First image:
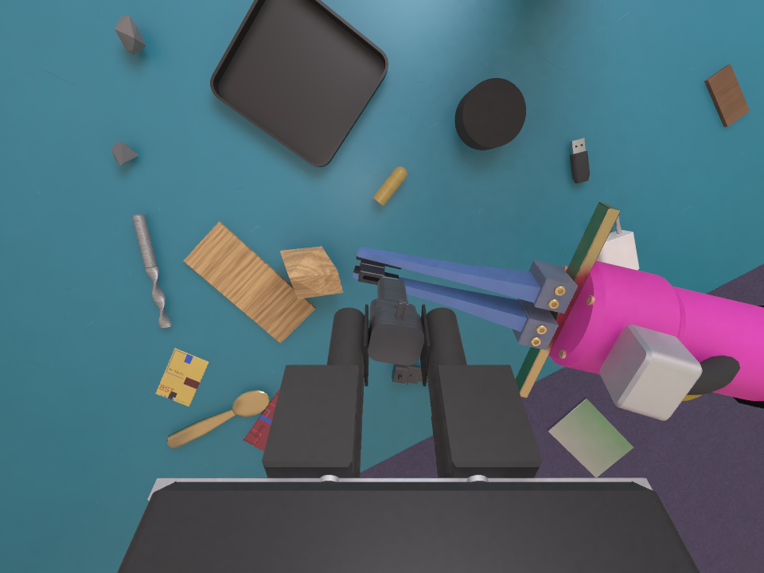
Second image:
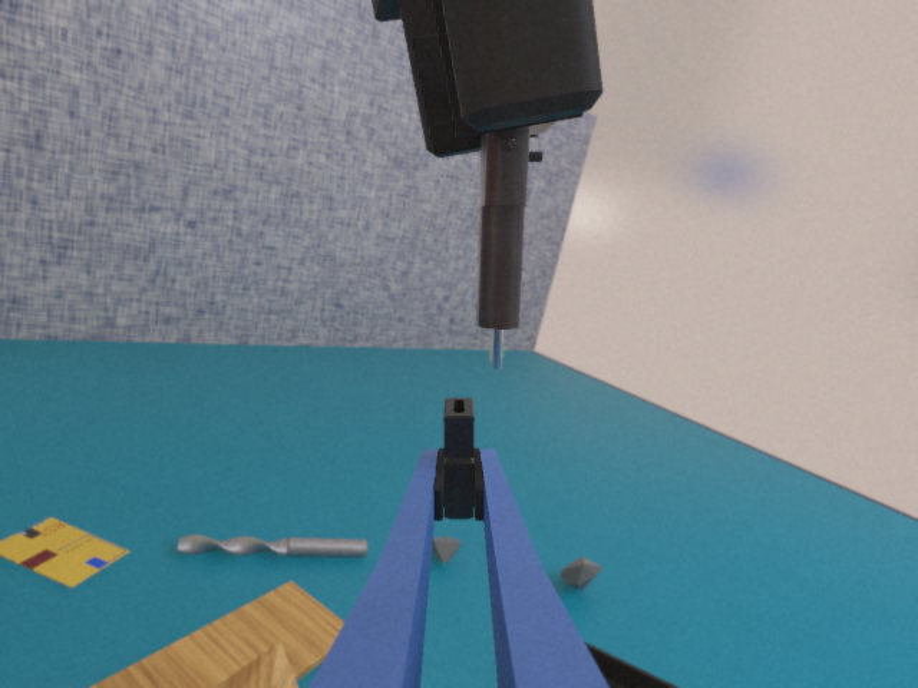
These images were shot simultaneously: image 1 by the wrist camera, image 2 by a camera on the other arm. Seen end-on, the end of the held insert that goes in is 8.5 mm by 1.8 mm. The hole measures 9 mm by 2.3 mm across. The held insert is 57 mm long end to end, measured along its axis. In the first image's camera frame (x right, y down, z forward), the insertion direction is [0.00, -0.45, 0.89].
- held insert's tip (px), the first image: [390, 279]
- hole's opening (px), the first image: [371, 278]
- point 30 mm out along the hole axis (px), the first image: [369, 307]
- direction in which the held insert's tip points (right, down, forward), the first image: [-0.02, -0.44, 0.90]
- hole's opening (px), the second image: [459, 406]
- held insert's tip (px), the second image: [495, 364]
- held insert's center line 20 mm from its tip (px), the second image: [499, 262]
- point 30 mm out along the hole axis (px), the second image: [459, 267]
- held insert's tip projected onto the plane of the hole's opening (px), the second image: [494, 419]
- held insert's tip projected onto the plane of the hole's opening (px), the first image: [390, 269]
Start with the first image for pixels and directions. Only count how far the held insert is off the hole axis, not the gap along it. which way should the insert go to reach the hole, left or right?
left
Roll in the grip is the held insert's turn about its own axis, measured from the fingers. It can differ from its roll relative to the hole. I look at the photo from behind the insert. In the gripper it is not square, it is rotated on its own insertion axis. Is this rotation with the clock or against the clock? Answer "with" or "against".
with
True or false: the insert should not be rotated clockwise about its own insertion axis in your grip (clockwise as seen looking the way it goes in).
True
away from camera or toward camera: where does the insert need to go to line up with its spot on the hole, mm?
away from camera, 5.4 mm
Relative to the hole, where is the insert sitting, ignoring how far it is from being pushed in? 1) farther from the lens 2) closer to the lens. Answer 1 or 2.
2
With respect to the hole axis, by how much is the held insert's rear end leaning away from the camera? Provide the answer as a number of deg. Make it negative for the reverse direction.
-1.0
